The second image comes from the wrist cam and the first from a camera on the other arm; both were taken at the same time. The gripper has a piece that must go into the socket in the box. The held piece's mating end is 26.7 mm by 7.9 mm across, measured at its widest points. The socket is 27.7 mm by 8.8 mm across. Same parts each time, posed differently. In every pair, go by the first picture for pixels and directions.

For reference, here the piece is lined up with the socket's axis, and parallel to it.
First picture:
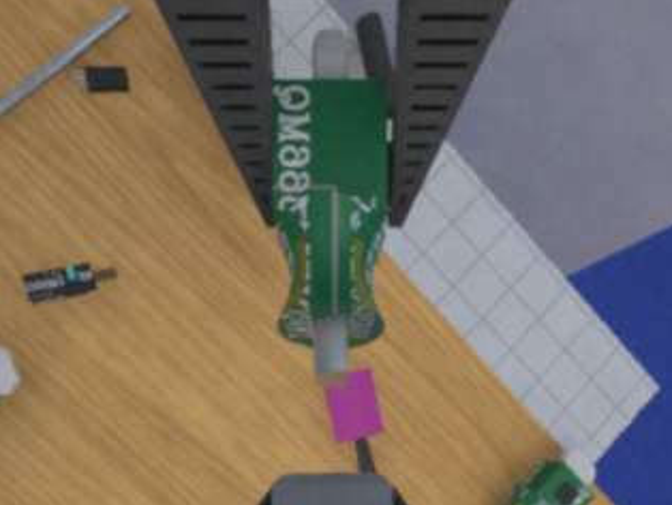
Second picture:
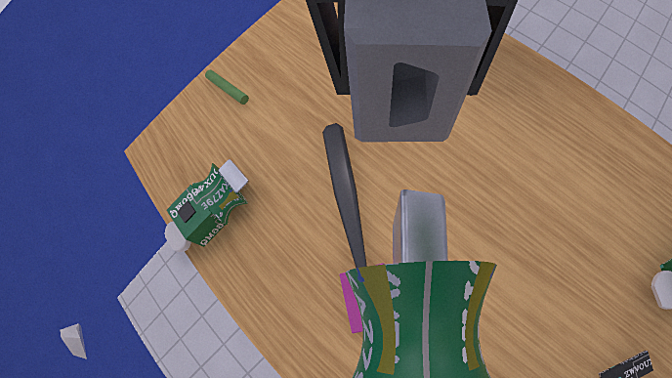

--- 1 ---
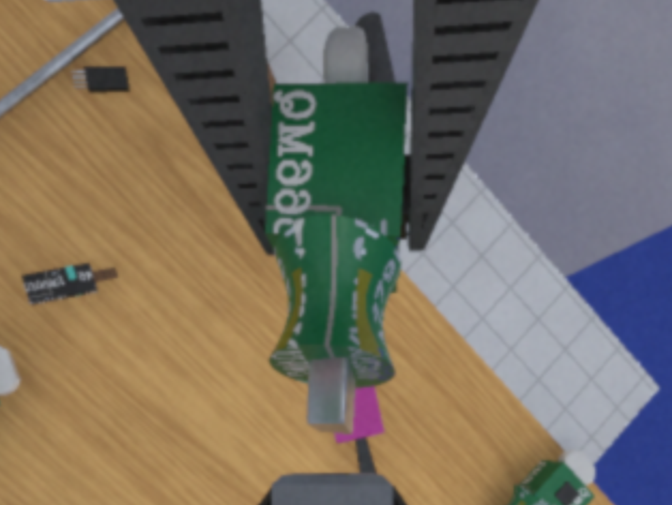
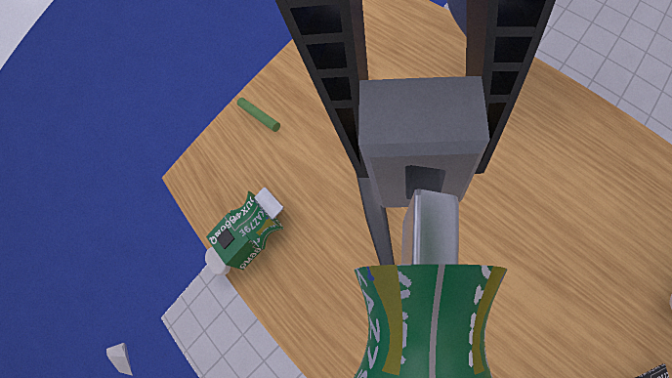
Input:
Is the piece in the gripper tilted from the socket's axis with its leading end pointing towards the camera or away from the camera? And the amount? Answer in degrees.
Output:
1 degree towards
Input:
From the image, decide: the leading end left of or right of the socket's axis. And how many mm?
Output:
0.1 mm left

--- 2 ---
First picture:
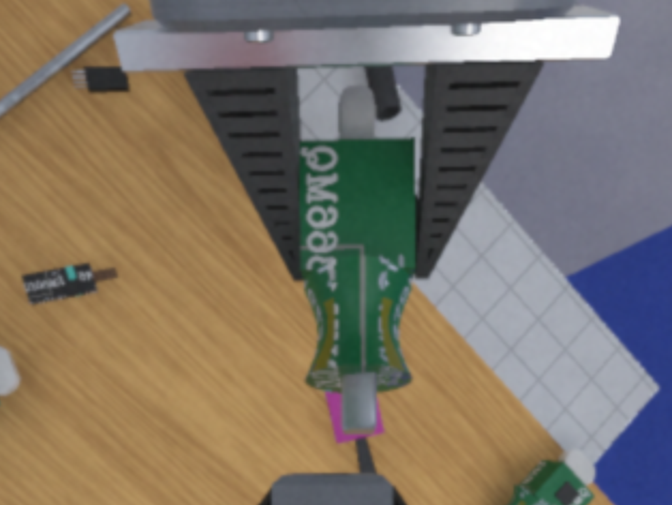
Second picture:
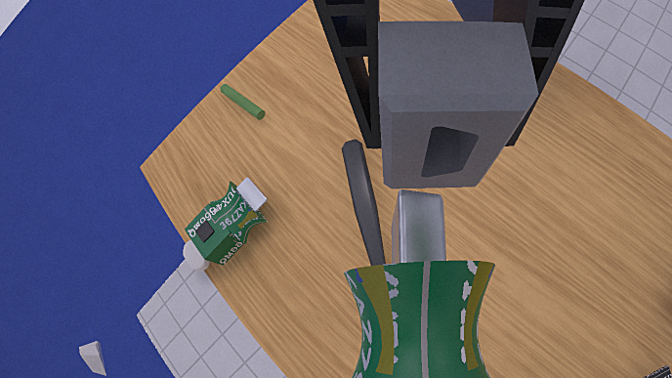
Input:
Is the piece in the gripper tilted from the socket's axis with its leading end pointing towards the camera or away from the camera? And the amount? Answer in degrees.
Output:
0 degrees
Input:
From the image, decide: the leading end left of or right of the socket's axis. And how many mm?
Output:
6.8 mm right

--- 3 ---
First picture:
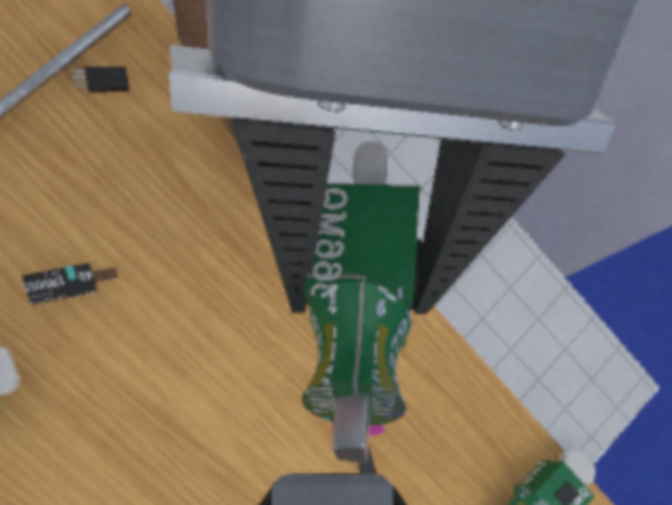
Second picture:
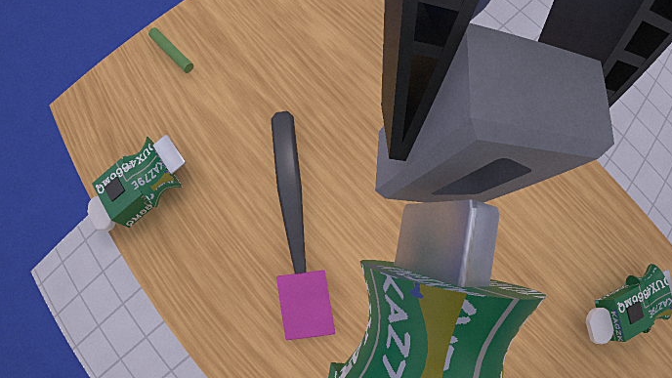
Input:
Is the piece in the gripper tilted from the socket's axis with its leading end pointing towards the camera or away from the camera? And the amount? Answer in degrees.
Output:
7 degrees towards
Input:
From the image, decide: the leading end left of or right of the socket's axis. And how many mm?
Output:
4.7 mm right

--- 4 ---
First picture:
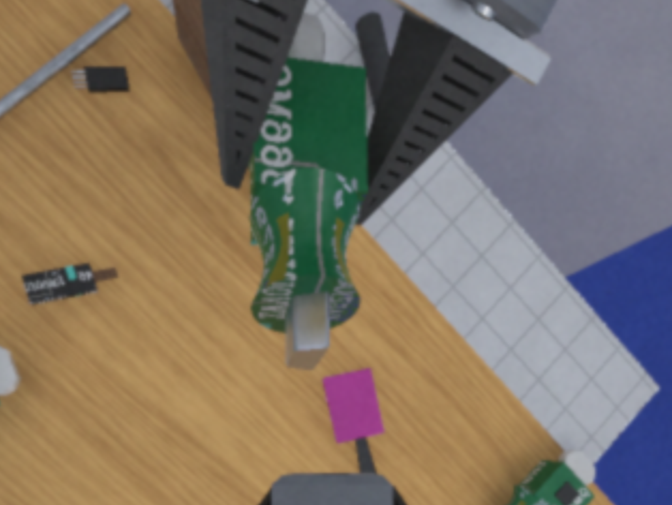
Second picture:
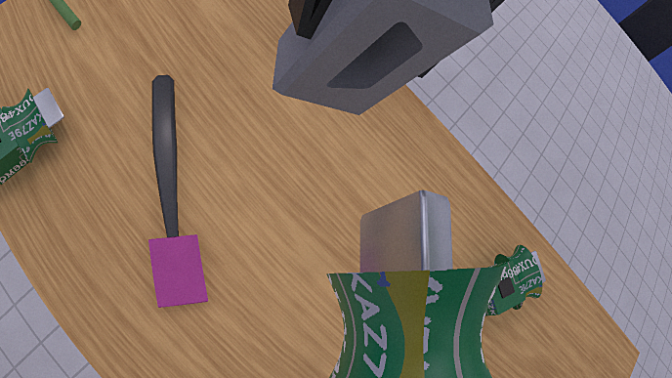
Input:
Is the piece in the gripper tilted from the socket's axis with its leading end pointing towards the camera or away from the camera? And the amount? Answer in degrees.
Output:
1 degree towards
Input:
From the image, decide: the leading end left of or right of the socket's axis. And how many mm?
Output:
6.3 mm left
